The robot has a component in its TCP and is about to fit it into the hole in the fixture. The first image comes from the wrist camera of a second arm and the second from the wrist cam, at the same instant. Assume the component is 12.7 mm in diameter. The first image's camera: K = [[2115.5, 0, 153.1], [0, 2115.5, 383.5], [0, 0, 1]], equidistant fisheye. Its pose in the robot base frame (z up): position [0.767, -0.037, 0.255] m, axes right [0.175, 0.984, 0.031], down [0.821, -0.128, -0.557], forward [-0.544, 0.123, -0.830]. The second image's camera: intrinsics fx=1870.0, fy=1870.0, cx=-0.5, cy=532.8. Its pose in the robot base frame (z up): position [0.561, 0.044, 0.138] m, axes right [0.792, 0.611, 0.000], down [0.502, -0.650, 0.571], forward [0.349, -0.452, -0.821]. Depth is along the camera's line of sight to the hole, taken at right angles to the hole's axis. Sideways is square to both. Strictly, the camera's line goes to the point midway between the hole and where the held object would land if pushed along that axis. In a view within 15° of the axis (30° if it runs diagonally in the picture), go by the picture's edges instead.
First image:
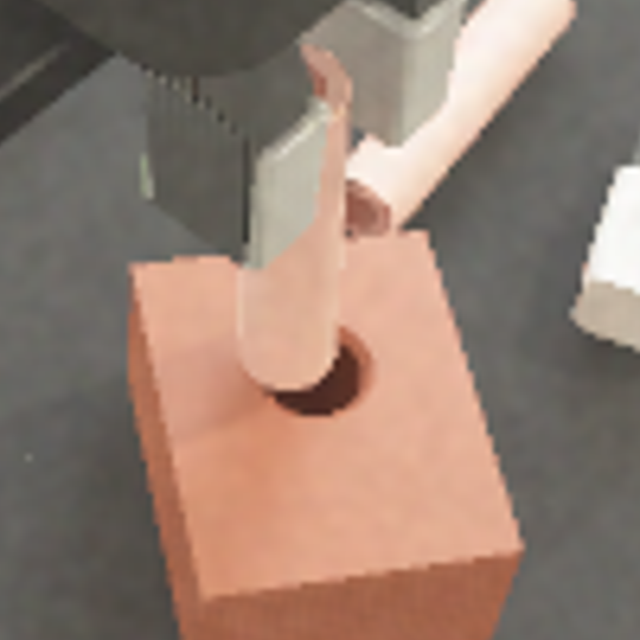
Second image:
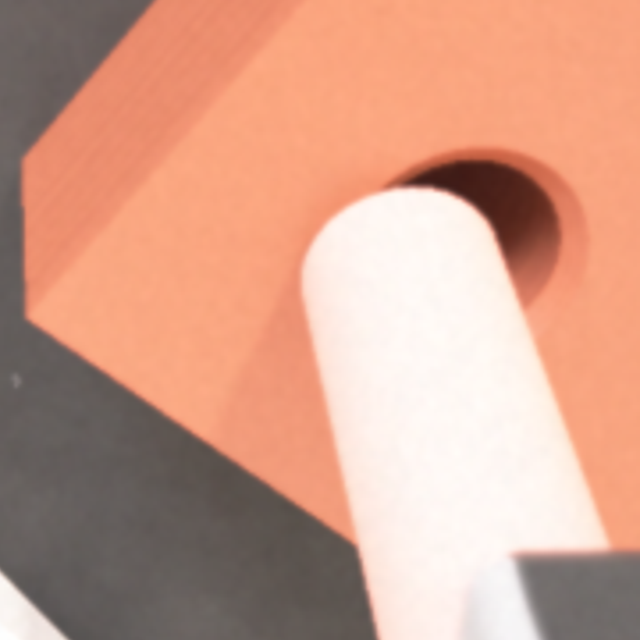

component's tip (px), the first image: (287, 347)
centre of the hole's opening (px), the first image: (314, 368)
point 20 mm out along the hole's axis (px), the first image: (329, 277)
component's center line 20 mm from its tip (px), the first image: (289, 267)
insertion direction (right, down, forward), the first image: [-0.03, 0.56, 0.83]
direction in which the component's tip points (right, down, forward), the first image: [0.04, 0.48, 0.88]
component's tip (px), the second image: (399, 273)
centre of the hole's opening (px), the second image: (465, 261)
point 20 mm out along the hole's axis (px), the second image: (536, 420)
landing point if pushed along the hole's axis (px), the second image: (396, 267)
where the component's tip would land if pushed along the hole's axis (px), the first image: (286, 351)
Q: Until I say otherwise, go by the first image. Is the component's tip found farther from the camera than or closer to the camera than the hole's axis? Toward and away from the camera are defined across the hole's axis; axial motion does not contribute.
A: farther
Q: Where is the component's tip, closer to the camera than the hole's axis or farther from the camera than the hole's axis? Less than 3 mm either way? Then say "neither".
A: neither
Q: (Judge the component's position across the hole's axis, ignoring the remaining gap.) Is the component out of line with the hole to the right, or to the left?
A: left
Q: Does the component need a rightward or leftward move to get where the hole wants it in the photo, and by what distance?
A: Rightward, 4.0 mm
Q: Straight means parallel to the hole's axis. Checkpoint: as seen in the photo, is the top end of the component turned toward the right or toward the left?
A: left
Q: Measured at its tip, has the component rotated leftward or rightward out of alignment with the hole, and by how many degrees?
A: Rightward, 3°
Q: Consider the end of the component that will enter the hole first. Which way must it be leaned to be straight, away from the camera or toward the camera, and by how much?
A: Toward the camera, 6°
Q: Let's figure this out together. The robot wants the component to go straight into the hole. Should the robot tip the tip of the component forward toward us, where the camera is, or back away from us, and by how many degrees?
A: Forward toward us, 6 degrees.
